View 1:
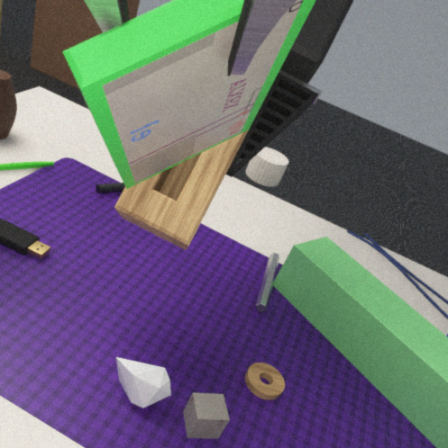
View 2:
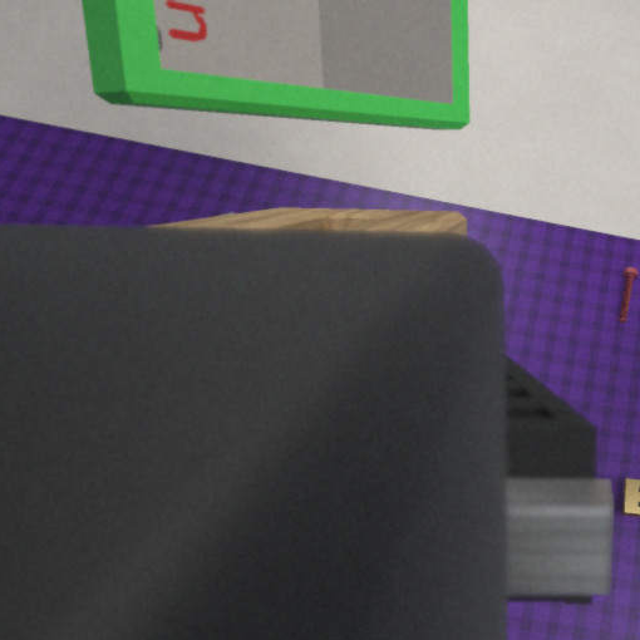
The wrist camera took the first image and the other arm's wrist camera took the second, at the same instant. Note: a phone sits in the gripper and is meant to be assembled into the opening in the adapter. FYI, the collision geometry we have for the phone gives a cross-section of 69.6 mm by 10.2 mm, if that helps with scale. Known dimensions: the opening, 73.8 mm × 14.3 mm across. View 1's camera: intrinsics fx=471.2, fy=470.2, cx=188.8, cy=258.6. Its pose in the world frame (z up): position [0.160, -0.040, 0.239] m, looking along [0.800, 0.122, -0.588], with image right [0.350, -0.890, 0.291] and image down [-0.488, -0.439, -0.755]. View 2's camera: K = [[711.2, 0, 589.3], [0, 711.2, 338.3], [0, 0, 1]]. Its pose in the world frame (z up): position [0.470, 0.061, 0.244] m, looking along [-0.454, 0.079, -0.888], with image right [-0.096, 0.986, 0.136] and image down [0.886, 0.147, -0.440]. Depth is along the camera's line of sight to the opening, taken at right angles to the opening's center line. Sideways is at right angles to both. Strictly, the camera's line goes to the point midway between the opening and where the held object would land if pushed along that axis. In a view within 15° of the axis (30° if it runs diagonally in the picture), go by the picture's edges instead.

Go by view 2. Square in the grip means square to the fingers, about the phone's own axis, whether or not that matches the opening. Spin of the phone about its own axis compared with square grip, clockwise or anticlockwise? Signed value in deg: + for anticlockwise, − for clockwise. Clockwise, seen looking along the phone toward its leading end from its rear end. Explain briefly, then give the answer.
Across its leading end, its midline runs from (122, 103) to (448, 129)
Square in the fingers, that would run from (103, 109) to (491, 127)
So it's rolled about 30° anticlockwise
So: 30
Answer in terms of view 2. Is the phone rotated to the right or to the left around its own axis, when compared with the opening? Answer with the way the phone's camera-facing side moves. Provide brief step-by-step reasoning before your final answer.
Across its leading end, its midline runs from (122, 103) to (448, 129)
Matched to the opening, that would run from (238, 103) to (367, 129)
So it's rolled about 36° to the left
So: Left
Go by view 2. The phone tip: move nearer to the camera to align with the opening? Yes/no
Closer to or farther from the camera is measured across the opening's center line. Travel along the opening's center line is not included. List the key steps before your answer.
View 2: leading end at (318, 119), opening at (295, 227)
View 1: leading end at (183, 151), opening at (195, 136)
Let g be the gap along the axis, d the offset away from view 2's camera, and s the offset to the right in view 2
s ≈ 5.1 mm
In view 2 it looks 19.7 mm out along the axis: 1.0 g + 0.08 d = 19.7
In view 1 it looks -8.2 mm out along the axis: 0.31 g - 0.95 d - 0.03 s = -8.2
Solving: g = 18.5 mm, d = 14.5 mm
So: Yes
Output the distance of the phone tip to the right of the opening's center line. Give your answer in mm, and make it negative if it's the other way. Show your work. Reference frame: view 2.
Leading end at (318, 119), opening at (295, 227)
Gap along the axis ≈ 18.6 mm
Pushed straight in, it lands at (325, 220)
Its miss has a component of 30.3 px to the right
Scale that way ≈ 5.94 px/mm
Offset = 30.3 / 5.94 = 5.1 mm
So: 5.1
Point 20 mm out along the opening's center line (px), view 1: (197, 124)
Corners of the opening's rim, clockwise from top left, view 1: (213, 73), (236, 85), (176, 201), (153, 189)
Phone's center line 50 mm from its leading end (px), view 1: (187, 116)
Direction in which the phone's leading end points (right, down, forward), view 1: [-0.04, 0.05, 1.00]
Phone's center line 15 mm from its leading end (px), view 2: (313, 32)
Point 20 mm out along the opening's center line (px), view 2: (286, 103)
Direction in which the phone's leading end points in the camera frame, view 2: [-0.02, 0.97, 0.23]
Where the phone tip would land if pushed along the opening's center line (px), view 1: (182, 160)
